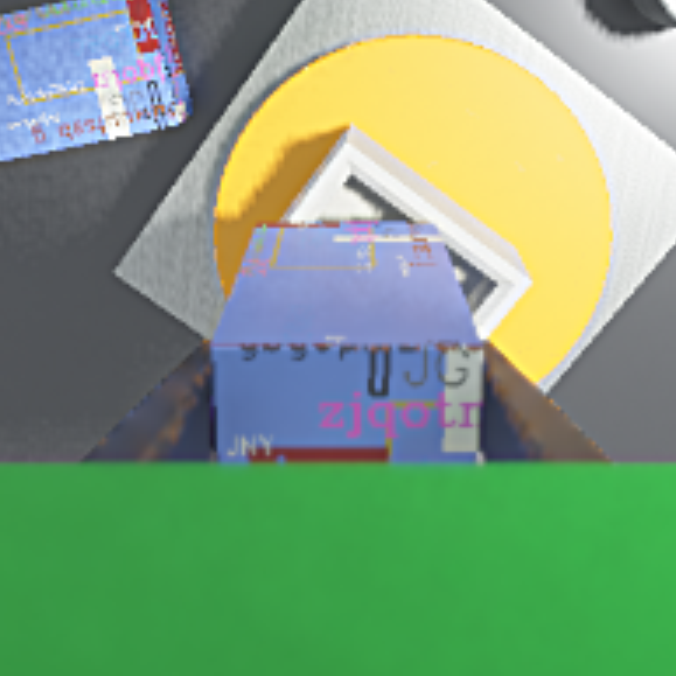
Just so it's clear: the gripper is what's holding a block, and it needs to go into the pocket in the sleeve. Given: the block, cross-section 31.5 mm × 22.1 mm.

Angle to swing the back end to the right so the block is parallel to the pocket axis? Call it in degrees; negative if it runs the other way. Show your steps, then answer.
Tip at (346, 282)
50 mm back along its center line: (346, 372)
If it were straight, that would be at (333, 372)
The difference has a component of 12.8 px to the right
At about 7.24 px/mm, that's 12.8 / 7.24 = 1.8 mm
Its back end leans asin(1.8 / 50) = 2° that way, so its tip points to the left
=> -2

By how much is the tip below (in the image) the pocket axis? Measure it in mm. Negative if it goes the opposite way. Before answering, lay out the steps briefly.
Tip at (346, 282), pocket at (385, 284)
Gap along the axis ≈ 2.8 mm
Pushed straight in, it lands at (347, 278)
Its miss has a component of 5.2 px toward the top of the picture
Scale that way ≈ 5.31 px/mm
Offset = 5.2 / 5.31 = 1.0 mm
=> -1.0

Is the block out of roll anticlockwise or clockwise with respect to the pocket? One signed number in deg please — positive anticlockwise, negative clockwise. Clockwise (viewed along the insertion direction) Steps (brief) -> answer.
Across its tip, its midline runs from (261, 282) to (431, 282)
Matched to the pocket, that would run from (277, 232) to (413, 331)
So it's rolled about 37° anticlockwise
=> 37
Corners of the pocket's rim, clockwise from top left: (350, 174), (500, 286), (417, 387), (270, 282)
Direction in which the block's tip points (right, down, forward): [0.00, -0.30, 0.95]
